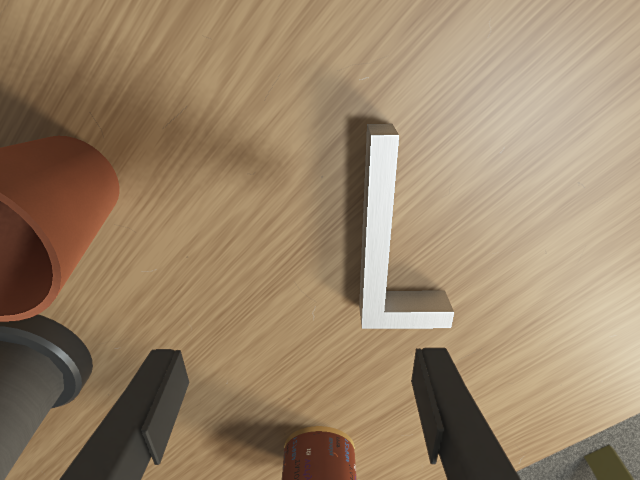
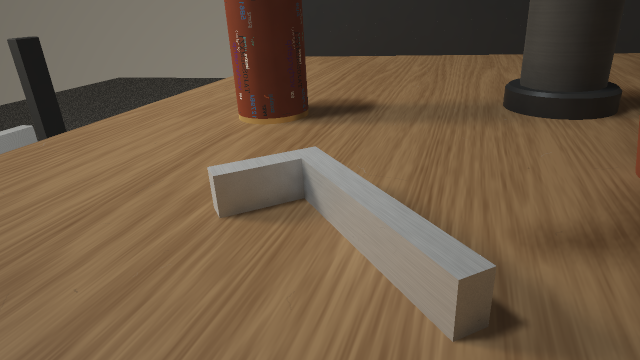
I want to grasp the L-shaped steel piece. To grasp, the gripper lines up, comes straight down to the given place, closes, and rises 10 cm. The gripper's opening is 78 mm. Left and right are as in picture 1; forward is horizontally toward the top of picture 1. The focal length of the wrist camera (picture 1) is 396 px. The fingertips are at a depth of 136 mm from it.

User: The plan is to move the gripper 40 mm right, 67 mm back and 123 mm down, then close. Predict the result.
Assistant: A finger hits the L-shaped steel piece on the way in.

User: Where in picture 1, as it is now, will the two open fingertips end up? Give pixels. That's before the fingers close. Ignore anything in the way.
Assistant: (313, 296) and (425, 295)

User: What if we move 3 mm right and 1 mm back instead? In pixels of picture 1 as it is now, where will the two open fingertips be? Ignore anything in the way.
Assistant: (196, 367) and (423, 366)

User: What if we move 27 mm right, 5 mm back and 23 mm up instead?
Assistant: (255, 438) and (518, 437)

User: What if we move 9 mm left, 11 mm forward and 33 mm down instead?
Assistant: (184, 282) and (378, 280)
